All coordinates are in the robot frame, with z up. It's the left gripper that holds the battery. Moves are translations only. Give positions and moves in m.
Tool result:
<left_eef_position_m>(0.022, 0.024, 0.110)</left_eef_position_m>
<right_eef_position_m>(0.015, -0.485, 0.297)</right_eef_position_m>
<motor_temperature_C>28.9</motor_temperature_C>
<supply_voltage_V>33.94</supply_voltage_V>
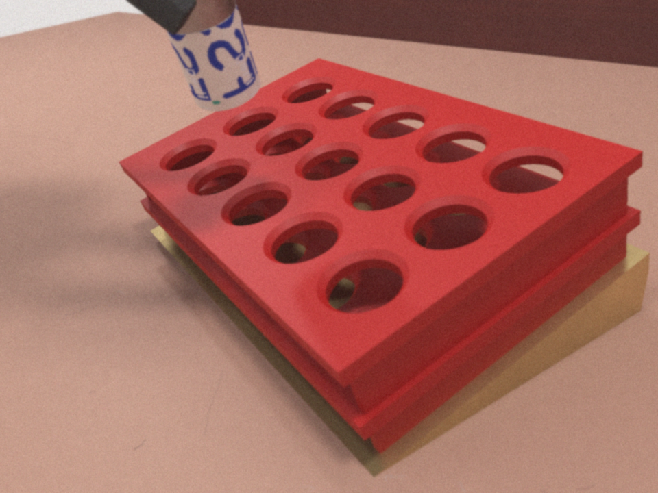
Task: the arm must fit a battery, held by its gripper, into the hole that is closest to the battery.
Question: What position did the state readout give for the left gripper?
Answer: (0.022, 0.024, 0.110)
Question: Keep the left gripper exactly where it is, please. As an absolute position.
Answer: (0.022, 0.024, 0.110)
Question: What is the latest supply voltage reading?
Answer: 33.94 V
